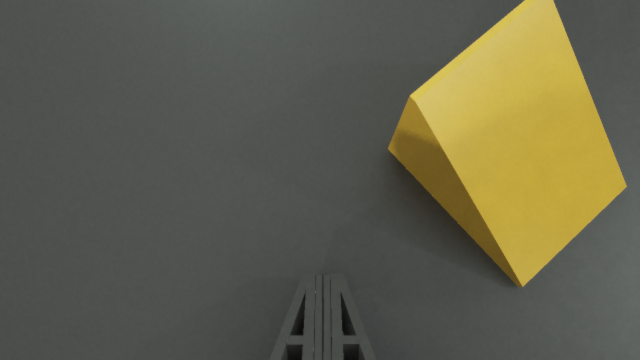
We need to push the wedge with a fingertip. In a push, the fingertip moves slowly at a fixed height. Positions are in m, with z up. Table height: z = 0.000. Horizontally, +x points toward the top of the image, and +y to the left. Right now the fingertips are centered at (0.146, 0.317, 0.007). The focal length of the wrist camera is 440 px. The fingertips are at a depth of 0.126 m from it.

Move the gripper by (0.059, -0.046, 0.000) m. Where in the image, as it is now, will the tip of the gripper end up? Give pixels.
(466, 100)

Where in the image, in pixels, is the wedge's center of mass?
(499, 135)

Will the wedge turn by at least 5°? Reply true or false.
true
